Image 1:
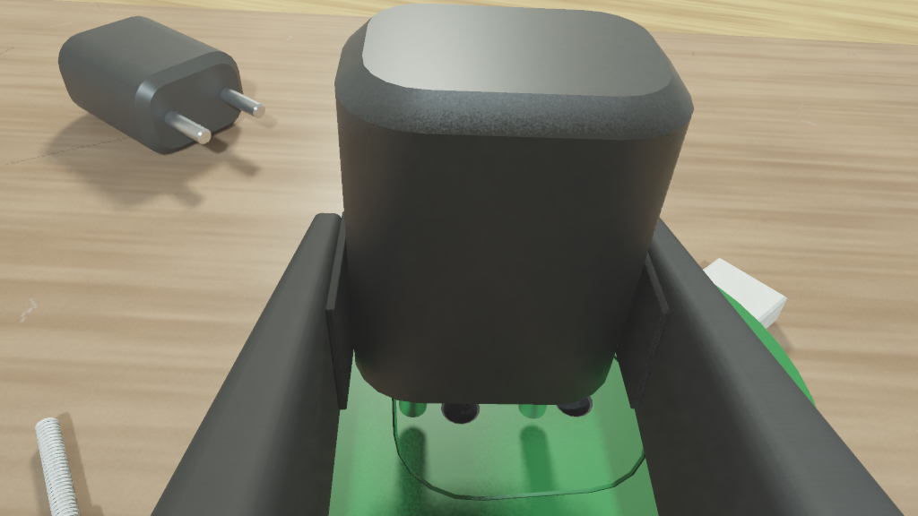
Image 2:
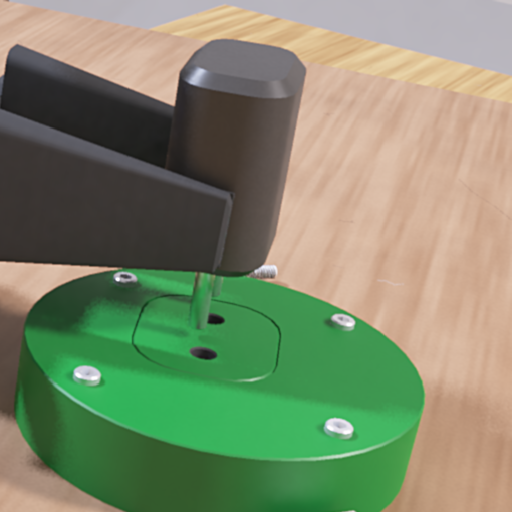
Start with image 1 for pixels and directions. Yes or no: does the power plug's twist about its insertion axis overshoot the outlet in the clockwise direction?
Yes

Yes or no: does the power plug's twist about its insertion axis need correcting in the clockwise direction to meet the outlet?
No

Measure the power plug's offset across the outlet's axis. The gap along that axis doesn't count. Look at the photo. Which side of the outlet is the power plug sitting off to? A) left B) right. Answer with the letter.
A

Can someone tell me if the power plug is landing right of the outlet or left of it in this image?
It's landing left of it.

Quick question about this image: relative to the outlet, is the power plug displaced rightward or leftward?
It's displaced leftward.

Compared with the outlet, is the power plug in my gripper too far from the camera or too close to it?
It's too close to the camera.

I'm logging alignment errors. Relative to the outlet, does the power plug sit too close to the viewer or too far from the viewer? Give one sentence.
It sits too close to the viewer.

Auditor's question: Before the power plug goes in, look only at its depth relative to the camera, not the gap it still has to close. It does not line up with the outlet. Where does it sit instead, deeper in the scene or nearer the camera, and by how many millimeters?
Nearer the camera, 3.9 mm
